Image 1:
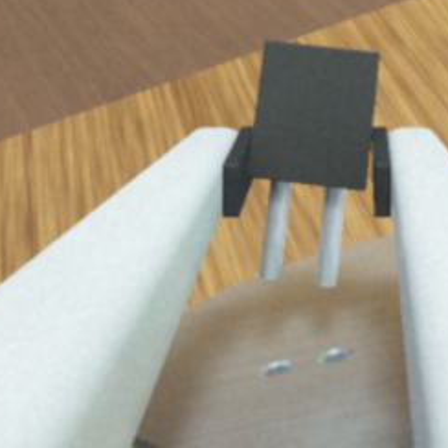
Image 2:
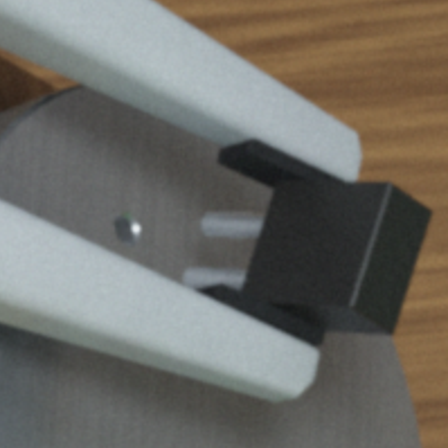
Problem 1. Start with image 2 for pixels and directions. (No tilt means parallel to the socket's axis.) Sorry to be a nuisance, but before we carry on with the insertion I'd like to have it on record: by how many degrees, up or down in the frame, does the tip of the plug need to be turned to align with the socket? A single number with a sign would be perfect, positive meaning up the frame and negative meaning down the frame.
-14.5°

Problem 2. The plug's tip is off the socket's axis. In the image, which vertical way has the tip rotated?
Up

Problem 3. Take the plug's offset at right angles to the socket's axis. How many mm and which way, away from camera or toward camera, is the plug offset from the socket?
3.8 mm away from the camera.

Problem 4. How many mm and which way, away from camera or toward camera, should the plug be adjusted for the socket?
3.8 mm toward the camera.

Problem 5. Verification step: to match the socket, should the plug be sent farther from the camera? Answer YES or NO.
NO

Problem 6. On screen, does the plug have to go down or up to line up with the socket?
Up

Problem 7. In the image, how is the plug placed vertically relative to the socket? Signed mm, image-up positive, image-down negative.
-2.6 mm

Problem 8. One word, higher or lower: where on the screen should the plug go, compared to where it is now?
higher

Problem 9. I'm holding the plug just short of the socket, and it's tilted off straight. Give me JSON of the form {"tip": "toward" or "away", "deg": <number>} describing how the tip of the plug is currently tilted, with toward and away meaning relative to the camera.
{"tip": "away", "deg": 9.2}

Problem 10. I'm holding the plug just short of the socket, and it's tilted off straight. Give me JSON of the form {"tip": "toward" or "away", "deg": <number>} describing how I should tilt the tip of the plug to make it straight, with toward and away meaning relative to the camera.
{"tip": "toward", "deg": 9.2}

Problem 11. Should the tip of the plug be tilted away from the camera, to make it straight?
No
